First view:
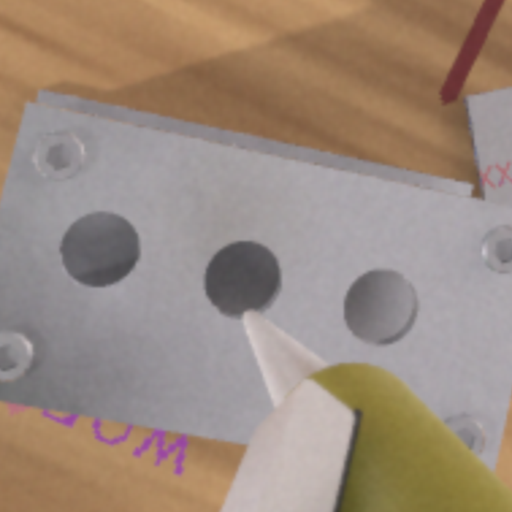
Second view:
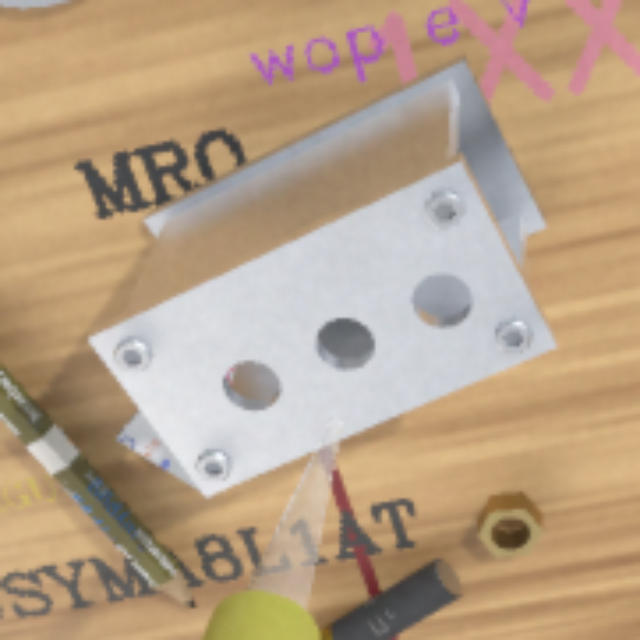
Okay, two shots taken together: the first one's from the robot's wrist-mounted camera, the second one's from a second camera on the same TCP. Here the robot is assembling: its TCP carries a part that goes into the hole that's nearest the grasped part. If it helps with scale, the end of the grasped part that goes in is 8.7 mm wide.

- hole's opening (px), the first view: (243, 279)
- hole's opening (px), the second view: (345, 344)
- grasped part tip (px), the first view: (250, 317)
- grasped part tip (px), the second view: (336, 422)
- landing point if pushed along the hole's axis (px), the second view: (350, 338)
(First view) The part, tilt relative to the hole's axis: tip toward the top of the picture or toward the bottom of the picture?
up
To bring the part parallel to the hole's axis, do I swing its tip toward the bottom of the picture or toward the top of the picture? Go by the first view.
down
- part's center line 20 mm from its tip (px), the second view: (310, 499)
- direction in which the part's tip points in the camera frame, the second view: [0.10, -0.60, 0.79]
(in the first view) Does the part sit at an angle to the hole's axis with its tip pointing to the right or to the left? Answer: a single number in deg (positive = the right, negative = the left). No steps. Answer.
-4
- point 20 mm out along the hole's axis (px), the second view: (334, 408)
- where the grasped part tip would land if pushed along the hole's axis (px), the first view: (231, 283)
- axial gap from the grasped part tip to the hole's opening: 26 mm
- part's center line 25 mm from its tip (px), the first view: (293, 374)
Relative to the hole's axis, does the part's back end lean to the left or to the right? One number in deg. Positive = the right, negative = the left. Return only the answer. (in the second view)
-5
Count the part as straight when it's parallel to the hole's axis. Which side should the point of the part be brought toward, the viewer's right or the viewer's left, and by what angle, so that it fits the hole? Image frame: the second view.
The viewer's left, 5°
